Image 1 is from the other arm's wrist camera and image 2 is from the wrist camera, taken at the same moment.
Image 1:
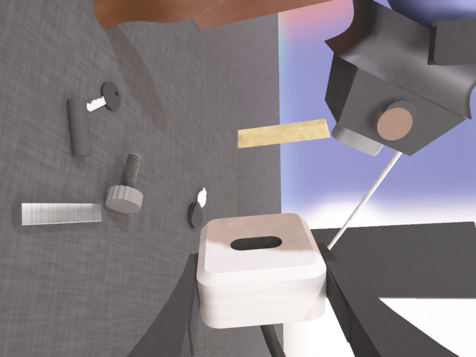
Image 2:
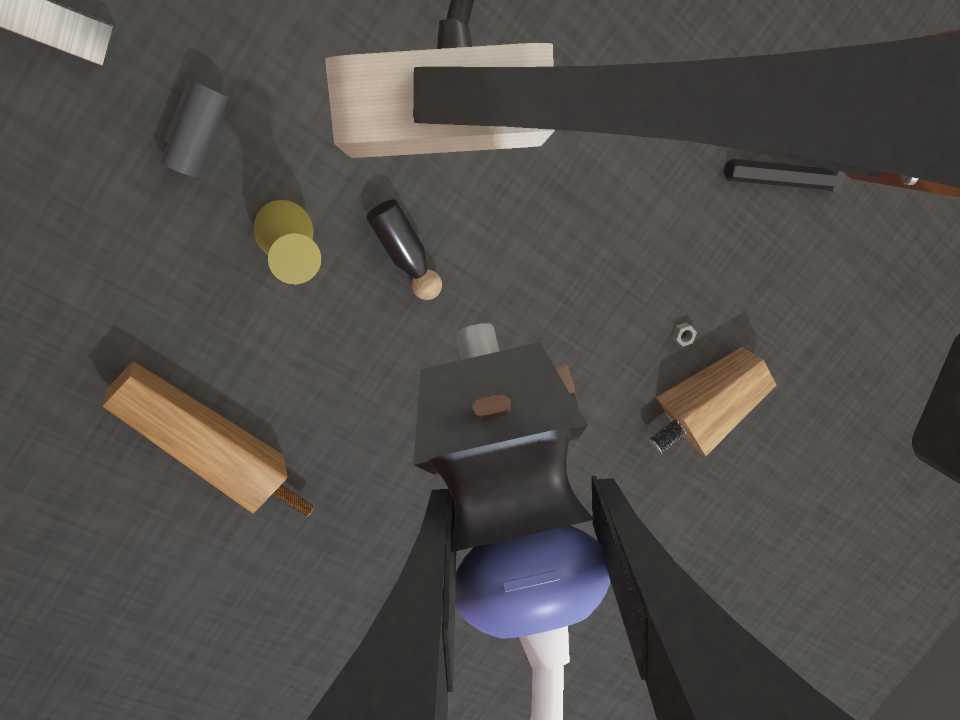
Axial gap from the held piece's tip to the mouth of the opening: 28.4 mm
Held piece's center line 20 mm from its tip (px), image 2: x=503, y=455
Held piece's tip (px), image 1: x=353, y=144
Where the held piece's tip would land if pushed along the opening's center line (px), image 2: x=464, y=154
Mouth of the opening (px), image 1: x=256, y=243

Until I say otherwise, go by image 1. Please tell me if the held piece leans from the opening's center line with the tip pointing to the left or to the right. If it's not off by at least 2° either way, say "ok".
Left

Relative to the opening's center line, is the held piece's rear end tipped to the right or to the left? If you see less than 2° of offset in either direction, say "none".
Right
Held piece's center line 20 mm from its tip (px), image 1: x=396, y=77
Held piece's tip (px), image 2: x=476, y=334
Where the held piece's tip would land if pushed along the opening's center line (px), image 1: x=350, y=237
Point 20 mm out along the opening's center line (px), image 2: x=468, y=255

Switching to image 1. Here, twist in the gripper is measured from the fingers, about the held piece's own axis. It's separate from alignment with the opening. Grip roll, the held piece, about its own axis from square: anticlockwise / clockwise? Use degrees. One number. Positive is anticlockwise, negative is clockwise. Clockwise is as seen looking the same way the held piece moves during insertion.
2.2
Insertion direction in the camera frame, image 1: [0.07, 0.93, 0.35]

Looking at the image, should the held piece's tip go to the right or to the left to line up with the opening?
Left

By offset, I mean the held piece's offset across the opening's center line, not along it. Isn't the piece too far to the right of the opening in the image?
Yes
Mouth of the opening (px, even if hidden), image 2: x=461, y=147

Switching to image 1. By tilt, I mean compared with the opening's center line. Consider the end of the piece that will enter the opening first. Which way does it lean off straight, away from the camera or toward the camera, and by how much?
Away from the camera, 5.5°

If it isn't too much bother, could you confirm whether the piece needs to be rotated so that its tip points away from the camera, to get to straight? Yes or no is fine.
No
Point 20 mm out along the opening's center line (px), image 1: x=252, y=180
